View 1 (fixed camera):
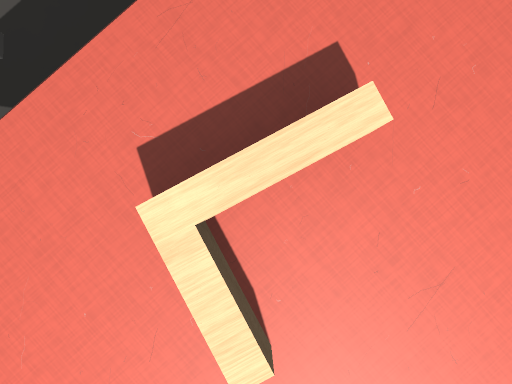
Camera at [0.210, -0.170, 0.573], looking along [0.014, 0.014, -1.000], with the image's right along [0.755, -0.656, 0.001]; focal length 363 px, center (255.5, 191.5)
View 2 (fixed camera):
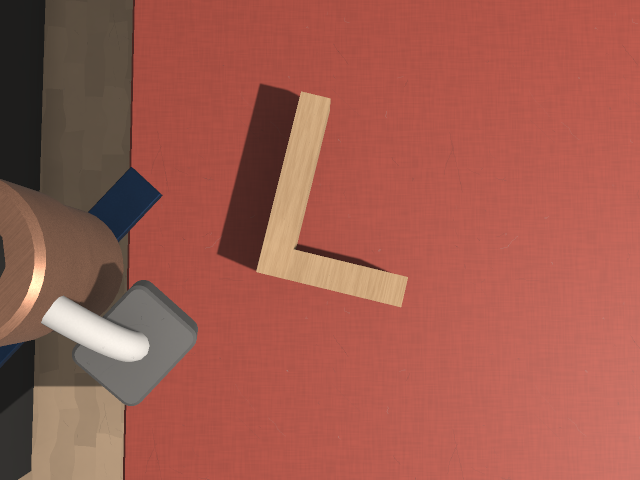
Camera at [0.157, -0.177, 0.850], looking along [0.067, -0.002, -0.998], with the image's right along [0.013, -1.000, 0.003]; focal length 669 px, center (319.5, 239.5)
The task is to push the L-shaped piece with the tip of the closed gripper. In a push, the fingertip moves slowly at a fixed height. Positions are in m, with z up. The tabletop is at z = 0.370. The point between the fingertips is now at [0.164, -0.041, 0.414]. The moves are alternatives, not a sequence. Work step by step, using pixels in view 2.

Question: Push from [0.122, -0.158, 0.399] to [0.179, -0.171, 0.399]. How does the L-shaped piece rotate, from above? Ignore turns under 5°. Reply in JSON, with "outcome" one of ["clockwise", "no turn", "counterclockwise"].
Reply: Center of mass: [314, 222]
Path: [288, 337] to [308, 253]
Looking along the push, its line passes 0.002 m right of the center of mass.
That leaves almost no lever to turn it.
Answer: {"outcome": "no turn"}

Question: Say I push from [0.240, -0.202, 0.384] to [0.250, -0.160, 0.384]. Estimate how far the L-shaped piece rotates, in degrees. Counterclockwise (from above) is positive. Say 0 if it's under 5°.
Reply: Center of mass: [314, 222]
Path: [355, 167] to [295, 152]
Looking along the push, its line passes 0.045 m right of the center of mass.
Pushing on the right turns it counterclockwise.
Answer: 18

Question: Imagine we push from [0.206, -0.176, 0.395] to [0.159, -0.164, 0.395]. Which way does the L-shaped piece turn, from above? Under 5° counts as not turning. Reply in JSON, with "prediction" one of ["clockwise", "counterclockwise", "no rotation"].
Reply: Center of mass: [314, 222]
Path: [317, 213] to [298, 282]
Looking along the push, its line passes 0.001 m left of the center of mass.
That leaves almost no lever to turn it.
Answer: {"prediction": "no rotation"}
